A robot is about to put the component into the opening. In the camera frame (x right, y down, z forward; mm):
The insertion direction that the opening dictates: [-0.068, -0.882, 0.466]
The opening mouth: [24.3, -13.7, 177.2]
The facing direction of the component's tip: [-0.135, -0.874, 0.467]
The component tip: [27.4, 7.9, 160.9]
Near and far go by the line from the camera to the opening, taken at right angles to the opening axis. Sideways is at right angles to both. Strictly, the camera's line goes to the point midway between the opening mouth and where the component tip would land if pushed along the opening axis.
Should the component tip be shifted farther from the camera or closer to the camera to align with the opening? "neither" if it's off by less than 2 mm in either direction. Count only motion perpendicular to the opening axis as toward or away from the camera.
Farther
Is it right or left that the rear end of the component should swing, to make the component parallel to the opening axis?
Left
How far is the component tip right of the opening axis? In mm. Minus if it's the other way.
2.1
